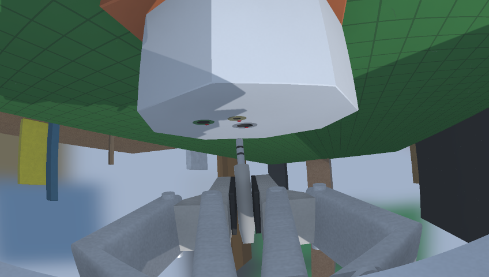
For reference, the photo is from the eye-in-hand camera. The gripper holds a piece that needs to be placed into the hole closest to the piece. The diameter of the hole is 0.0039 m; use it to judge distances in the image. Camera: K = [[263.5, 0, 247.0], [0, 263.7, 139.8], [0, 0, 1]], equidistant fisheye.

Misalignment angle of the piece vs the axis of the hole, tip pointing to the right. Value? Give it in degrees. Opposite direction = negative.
-2

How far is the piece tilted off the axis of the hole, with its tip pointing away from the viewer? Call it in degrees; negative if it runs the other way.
14

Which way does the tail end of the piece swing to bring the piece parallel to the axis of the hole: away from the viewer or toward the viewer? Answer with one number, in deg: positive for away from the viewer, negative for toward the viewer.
14

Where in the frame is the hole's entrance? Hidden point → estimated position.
(236, 118)

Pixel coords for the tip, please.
(239, 139)

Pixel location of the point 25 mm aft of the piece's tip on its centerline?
(243, 188)

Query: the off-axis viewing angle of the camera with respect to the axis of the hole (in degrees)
76

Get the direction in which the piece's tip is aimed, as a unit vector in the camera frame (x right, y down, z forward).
[-0.09, -0.91, 0.39]

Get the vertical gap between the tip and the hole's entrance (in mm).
10.3

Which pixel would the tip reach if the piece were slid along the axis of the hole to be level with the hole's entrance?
(238, 118)
